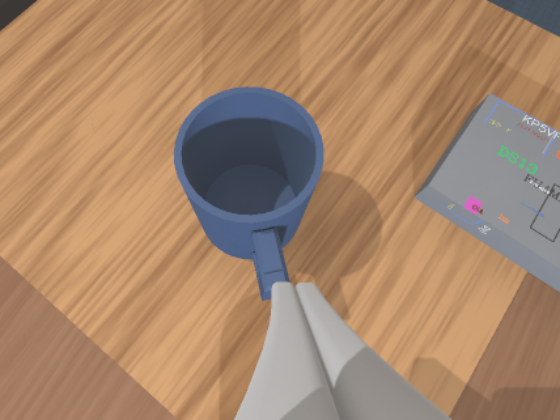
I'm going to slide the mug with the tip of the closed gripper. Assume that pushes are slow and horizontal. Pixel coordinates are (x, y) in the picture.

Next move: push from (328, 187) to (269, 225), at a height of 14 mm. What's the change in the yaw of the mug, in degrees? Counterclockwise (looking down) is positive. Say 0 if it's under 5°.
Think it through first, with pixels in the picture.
In the picture, it goes mostly left.
The center of mass is at (252, 198). Projected to the push's height, it's at (252, 211).
The push's line passes below the center of mass.
Pushing left, below the center of mass, turns it clockwise.
Answer: -33
